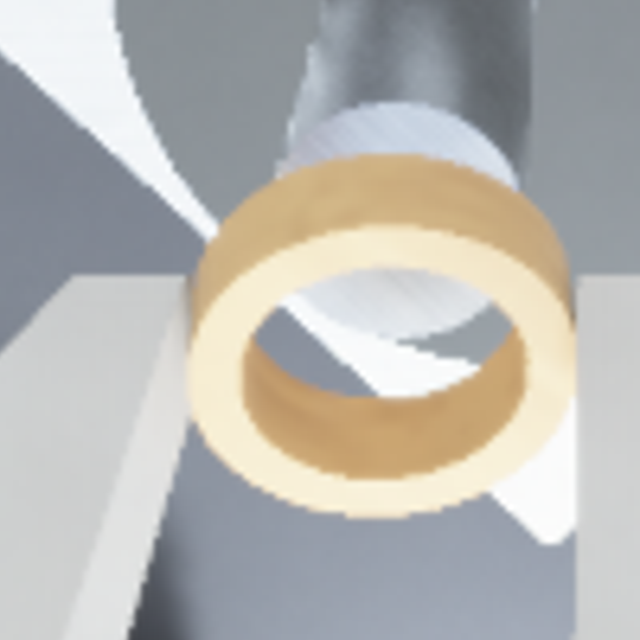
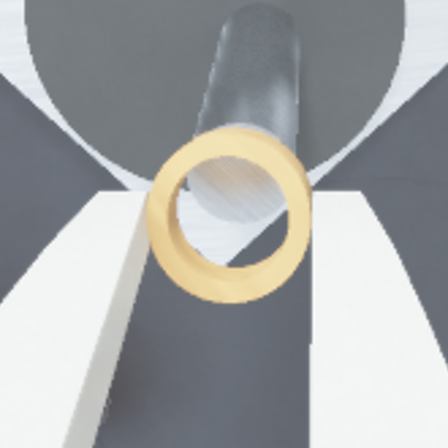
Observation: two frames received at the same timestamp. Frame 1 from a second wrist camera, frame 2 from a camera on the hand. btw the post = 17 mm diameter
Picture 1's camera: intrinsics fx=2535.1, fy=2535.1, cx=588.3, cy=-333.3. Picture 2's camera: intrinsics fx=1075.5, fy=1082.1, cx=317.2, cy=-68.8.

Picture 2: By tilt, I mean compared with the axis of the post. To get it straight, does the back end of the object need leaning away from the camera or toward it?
Away from the camera
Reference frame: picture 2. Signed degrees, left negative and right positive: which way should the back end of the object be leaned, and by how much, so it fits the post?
+7°
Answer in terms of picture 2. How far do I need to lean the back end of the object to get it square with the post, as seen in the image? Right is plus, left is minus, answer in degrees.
7°
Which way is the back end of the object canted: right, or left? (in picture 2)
It's canted left.
